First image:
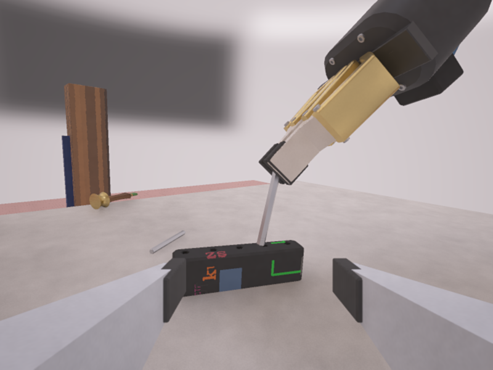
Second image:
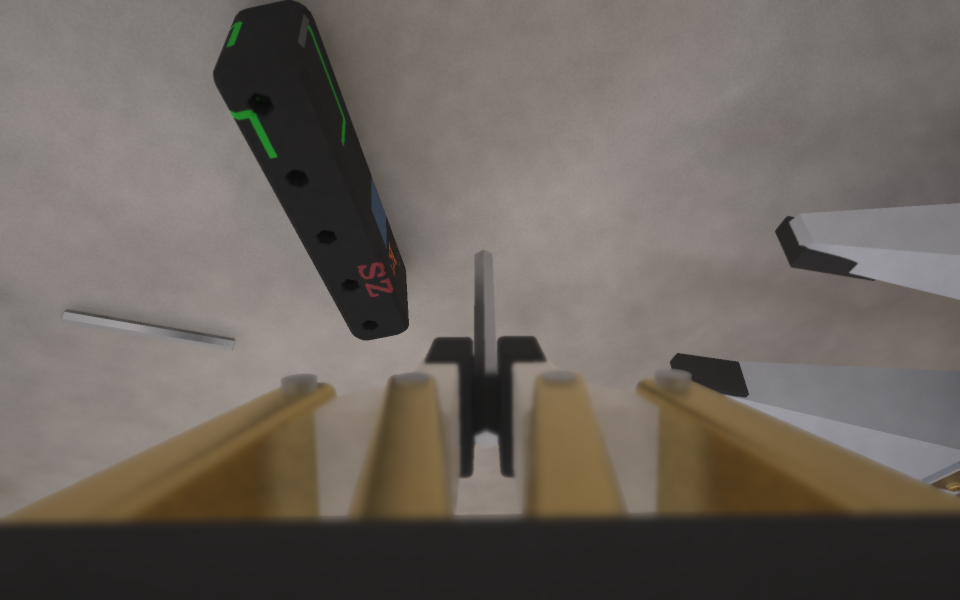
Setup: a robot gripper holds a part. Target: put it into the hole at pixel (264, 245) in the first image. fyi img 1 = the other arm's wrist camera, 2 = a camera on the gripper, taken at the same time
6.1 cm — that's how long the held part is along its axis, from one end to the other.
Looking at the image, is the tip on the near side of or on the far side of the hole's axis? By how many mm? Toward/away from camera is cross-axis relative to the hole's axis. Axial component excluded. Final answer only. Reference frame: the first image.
near side, 49.8 mm
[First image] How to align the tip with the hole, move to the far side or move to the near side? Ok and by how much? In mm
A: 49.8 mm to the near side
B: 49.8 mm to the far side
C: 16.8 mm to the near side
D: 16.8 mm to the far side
B
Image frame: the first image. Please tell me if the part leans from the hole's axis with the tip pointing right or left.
left
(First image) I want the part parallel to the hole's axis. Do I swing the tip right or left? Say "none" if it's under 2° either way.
right
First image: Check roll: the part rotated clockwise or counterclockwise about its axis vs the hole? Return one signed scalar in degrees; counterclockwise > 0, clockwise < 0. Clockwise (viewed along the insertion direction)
-7
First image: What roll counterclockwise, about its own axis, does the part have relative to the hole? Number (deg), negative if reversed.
-7
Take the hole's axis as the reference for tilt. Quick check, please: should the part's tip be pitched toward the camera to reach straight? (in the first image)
No
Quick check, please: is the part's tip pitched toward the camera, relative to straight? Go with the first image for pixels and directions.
Yes
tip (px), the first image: [260, 244]
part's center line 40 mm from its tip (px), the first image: [274, 184]
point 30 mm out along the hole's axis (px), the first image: [266, 210]
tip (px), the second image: [483, 257]
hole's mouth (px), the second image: [297, 179]
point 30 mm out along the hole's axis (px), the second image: [285, 257]
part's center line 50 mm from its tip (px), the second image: [485, 395]
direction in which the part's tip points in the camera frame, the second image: [0.00, -0.61, 0.80]
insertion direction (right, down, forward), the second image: [-0.13, -0.75, 0.65]
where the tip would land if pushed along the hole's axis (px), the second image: [474, 209]
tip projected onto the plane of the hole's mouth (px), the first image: [258, 274]
